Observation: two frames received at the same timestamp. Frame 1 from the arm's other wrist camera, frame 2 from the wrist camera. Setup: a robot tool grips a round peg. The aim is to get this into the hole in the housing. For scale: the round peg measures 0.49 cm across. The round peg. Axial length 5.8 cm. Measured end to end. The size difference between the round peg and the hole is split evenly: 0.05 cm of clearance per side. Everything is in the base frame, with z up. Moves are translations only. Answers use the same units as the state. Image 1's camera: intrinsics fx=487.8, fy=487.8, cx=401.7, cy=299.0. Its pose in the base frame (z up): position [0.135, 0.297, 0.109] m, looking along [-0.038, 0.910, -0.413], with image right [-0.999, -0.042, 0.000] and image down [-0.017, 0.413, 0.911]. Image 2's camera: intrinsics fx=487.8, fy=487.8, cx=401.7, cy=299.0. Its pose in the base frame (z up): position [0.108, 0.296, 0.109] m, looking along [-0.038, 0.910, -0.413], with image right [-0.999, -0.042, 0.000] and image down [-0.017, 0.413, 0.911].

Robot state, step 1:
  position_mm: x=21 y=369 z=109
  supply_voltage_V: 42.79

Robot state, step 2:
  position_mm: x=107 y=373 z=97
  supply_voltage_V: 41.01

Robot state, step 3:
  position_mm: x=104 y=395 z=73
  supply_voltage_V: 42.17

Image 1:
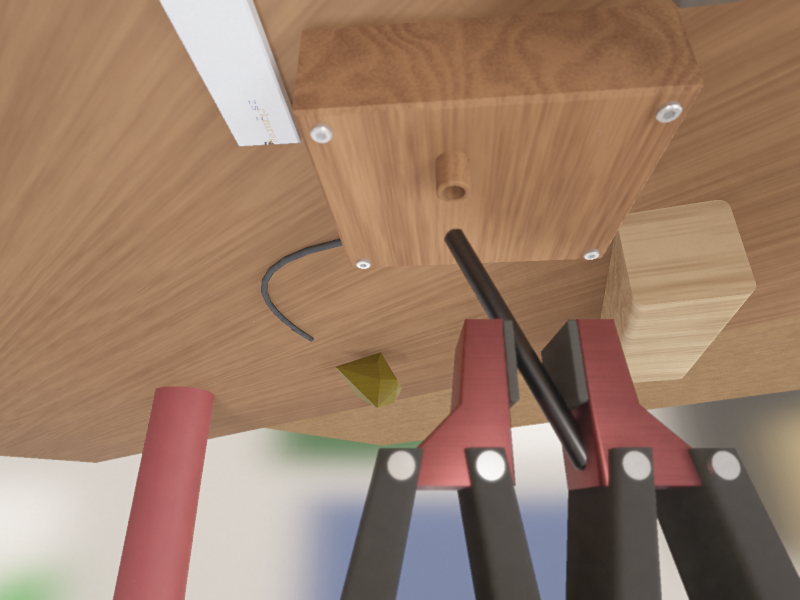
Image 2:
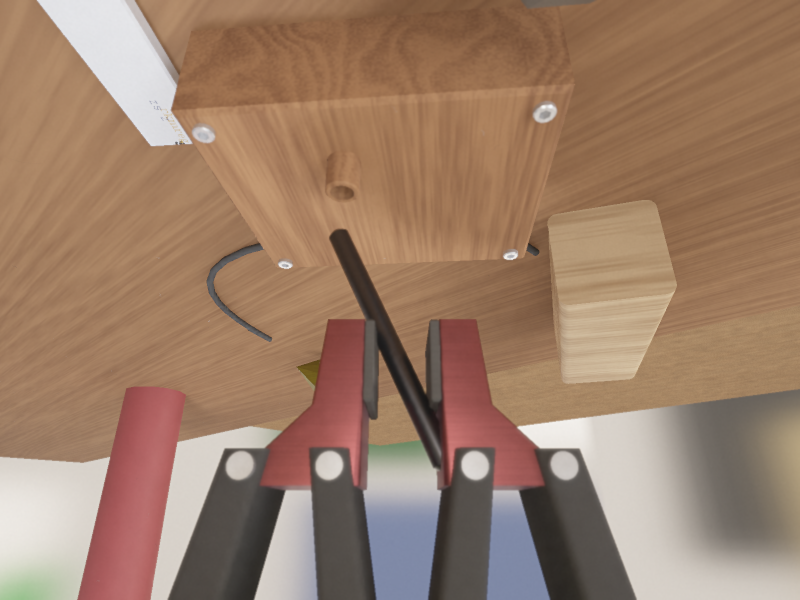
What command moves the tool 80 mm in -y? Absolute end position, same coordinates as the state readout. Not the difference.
x=104 y=315 z=73
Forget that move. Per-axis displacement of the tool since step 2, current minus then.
x=-3 y=22 z=-24
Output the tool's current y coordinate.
395
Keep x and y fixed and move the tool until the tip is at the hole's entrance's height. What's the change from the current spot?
x=0 y=0 z=-10
